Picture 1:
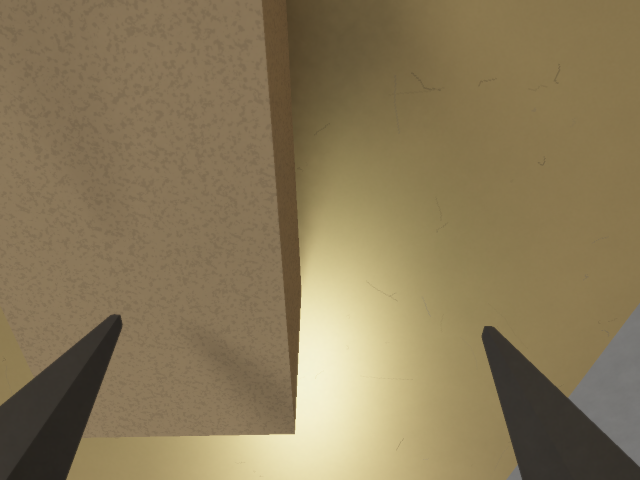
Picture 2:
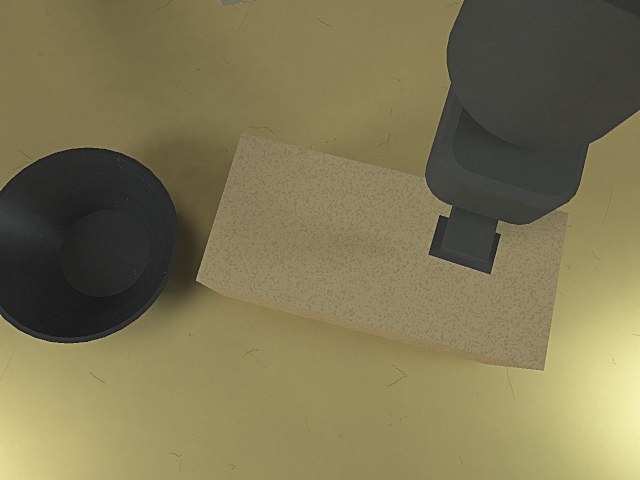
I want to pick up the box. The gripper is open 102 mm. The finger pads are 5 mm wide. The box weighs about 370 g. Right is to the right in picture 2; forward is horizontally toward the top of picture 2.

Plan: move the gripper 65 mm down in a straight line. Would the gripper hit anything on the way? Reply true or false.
true
